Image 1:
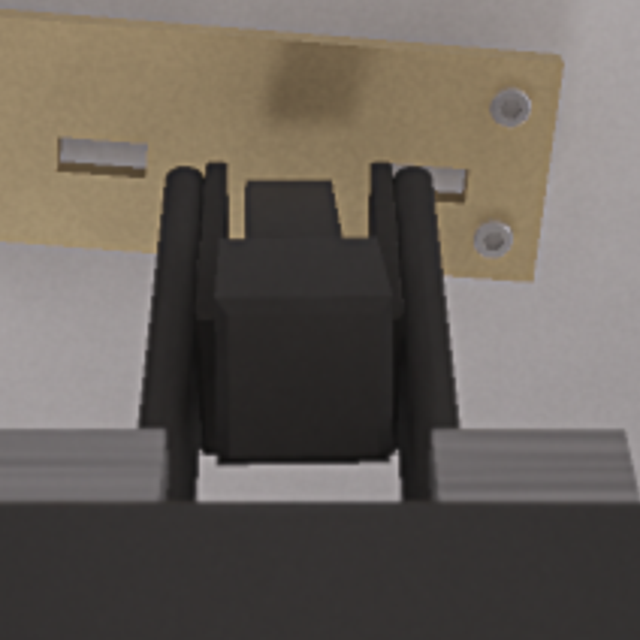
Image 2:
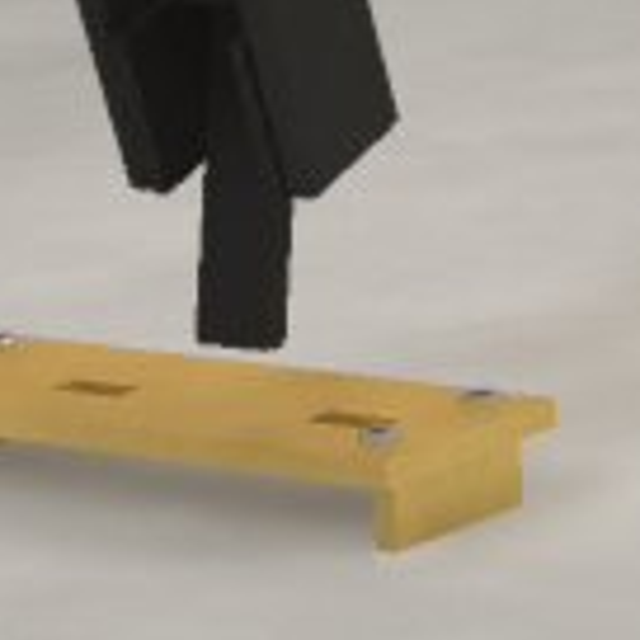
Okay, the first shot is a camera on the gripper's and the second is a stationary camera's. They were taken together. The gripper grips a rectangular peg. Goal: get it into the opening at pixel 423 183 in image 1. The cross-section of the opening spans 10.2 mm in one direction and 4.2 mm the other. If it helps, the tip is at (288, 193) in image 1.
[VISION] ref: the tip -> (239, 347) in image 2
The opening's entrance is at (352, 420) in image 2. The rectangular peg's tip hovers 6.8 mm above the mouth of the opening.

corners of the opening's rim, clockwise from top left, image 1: (380, 162), (469, 169), (465, 203), (377, 196)
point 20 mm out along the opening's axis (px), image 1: (438, 257)
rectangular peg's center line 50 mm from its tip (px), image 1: (302, 359)
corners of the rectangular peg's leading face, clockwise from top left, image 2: (201, 344), (214, 342), (278, 349), (264, 352)
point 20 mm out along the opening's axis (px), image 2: (343, 242)
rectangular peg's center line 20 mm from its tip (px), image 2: (249, 167)
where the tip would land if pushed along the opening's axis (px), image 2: (242, 406)
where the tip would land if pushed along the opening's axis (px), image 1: (288, 170)

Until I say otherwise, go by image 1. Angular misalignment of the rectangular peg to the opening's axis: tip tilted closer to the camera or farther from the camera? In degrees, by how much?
farther, 8 degrees

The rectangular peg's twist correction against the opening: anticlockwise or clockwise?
The twist correction is clockwise.

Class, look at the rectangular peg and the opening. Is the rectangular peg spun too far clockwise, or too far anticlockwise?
anticlockwise

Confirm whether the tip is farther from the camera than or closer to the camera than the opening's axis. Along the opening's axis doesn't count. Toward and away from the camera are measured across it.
closer

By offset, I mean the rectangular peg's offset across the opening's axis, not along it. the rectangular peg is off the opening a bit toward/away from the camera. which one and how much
toward, 3 mm

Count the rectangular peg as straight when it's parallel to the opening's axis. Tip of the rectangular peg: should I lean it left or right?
Right.

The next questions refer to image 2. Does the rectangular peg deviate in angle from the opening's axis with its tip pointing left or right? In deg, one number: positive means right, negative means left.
-6
